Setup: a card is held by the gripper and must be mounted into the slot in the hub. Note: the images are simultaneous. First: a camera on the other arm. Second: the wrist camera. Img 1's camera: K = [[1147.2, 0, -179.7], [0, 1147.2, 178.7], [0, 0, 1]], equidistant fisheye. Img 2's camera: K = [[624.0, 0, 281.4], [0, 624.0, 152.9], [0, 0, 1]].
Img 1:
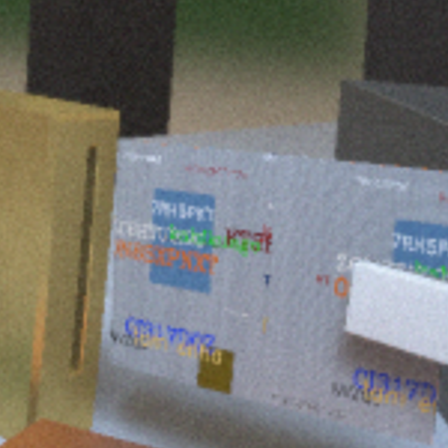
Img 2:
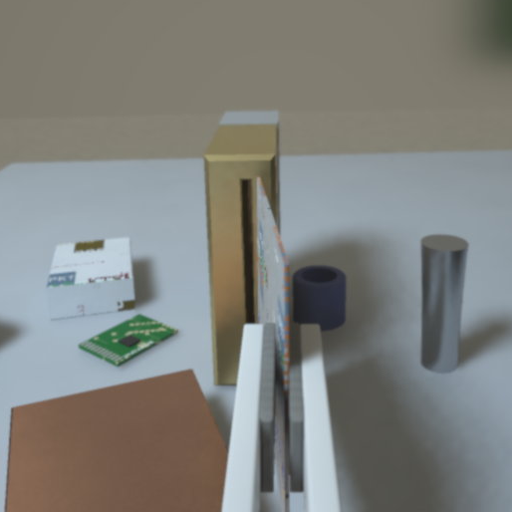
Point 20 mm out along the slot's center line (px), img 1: [145, 283]
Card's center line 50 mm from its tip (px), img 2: [271, 324]
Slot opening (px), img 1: [85, 263]
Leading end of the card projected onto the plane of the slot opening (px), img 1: [97, 247]
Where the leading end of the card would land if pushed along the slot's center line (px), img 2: [259, 252]
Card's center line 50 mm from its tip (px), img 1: [294, 285]
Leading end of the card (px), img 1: [114, 253]
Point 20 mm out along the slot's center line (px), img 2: [245, 288]
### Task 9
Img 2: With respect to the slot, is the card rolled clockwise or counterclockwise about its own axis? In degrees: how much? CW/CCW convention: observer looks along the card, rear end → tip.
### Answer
Clockwise, 1°
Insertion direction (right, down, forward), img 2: [0.00, -0.22, 0.98]
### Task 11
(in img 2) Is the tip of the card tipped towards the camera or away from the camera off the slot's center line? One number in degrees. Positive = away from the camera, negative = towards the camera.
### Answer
+5
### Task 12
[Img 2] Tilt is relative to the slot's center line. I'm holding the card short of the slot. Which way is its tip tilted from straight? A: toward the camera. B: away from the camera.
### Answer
B
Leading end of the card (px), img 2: [259, 259]
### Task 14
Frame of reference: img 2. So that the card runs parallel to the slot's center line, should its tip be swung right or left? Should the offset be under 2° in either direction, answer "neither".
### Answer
Right
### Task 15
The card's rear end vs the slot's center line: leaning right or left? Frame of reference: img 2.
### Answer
Right
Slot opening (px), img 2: [248, 262]
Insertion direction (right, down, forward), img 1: [-0.51, -0.18, 0.84]
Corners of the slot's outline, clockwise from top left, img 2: [241, 180], [251, 180], [255, 339], [246, 340]
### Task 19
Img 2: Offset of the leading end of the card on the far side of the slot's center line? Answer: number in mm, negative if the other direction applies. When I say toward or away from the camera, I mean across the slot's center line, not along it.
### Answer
-4
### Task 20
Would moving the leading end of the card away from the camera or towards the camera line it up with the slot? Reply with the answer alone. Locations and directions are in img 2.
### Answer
Away
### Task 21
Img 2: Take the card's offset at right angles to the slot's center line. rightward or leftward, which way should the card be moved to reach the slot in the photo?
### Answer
leftward
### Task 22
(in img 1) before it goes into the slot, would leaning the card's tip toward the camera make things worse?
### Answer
yes
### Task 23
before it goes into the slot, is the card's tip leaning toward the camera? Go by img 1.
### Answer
yes
